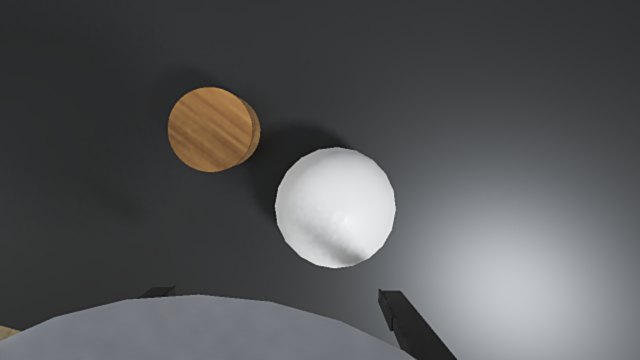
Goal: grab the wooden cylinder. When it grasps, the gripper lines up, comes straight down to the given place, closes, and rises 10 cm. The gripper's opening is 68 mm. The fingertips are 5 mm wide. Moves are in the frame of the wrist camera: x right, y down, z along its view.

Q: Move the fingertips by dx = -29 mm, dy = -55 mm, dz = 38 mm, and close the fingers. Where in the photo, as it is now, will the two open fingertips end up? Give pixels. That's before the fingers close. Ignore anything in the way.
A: (132, 138) and (296, 141)

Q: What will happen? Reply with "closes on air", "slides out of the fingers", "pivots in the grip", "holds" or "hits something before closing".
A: holds

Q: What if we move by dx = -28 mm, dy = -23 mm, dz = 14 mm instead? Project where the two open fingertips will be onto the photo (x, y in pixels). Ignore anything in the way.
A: (109, 219) and (296, 222)
